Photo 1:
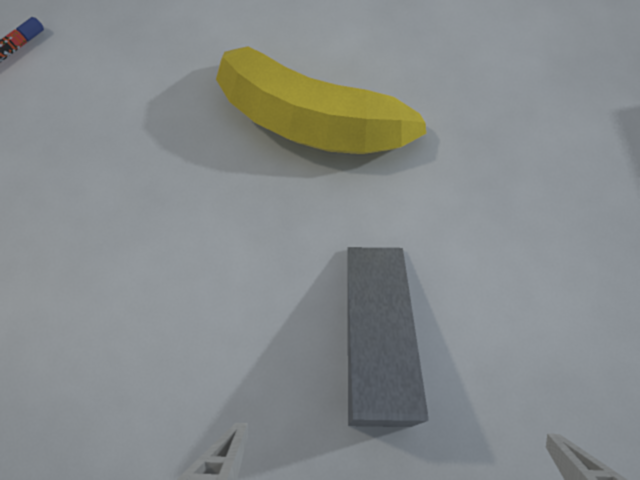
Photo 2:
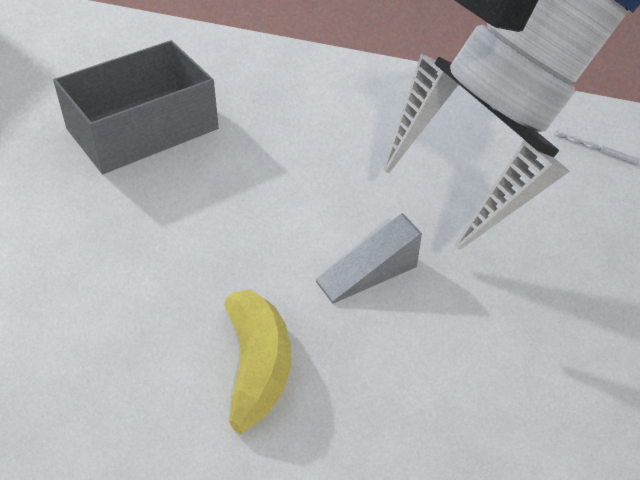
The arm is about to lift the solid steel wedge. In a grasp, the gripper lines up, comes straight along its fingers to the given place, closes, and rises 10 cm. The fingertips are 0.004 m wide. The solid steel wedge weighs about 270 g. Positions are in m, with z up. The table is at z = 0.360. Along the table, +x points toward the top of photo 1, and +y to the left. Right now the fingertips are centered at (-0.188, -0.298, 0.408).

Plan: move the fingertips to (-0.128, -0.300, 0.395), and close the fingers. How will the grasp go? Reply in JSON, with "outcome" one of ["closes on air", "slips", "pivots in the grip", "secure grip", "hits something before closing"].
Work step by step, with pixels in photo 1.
Open fingertips: (266, 256) and (505, 263)
Their height above the table: 0.035 m
Way in: clear.
Between the pads: nothing. They close 0.022 m to the side of it.
Answer: {"outcome": "closes on air"}

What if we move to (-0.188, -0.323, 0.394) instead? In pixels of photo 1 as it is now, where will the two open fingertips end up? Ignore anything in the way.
(331, 432) and (606, 441)

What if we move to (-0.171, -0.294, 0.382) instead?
(247, 383) and (493, 391)

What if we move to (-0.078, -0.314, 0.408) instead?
(304, 120) and (535, 125)

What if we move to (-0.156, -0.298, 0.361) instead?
(268, 351) and (484, 358)

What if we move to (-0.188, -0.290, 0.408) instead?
(219, 429) and (518, 440)
